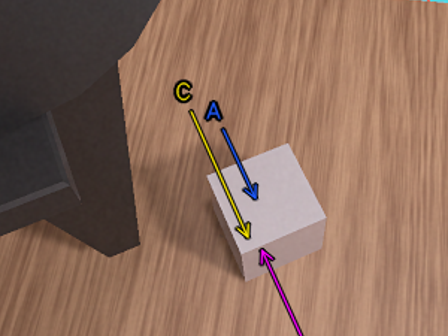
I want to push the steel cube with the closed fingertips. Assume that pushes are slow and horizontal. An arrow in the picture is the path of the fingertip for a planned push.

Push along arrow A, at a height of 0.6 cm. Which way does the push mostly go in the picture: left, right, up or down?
down

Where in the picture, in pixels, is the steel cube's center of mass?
(266, 213)

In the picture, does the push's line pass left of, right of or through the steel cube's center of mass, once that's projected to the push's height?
Through it

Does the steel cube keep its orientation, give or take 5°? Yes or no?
Yes
